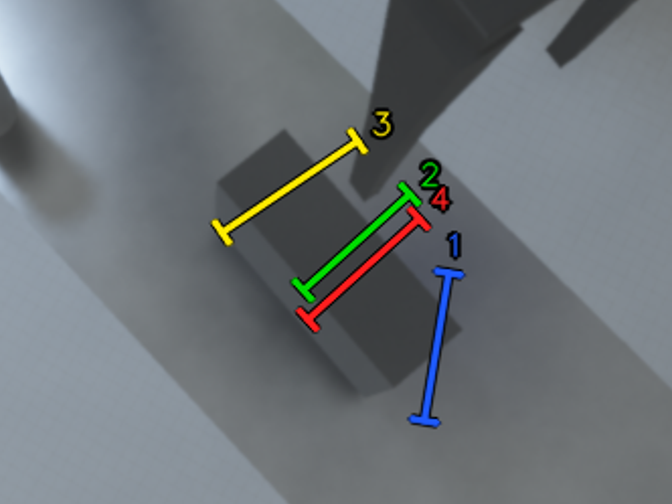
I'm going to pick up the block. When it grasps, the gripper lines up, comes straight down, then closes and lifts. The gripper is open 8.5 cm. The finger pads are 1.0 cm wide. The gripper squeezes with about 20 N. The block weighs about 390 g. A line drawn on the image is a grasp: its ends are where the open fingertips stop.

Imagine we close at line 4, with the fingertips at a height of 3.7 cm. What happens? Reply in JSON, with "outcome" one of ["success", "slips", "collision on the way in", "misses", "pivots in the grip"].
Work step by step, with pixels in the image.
Open fingertips: (307, 319) and (419, 218)
Way in: clear.
The fingers overlap it by 3.1 cm from their tips.
Width at the pads: 4.6 cm
Once gripped, the pads press on it head-on.
Weight: about 390 g
Center of mass: (326, 271), 1.3 cm horizontally from the middle of where it's gripped
The pads can hold that.
Answer: {"outcome": "success"}
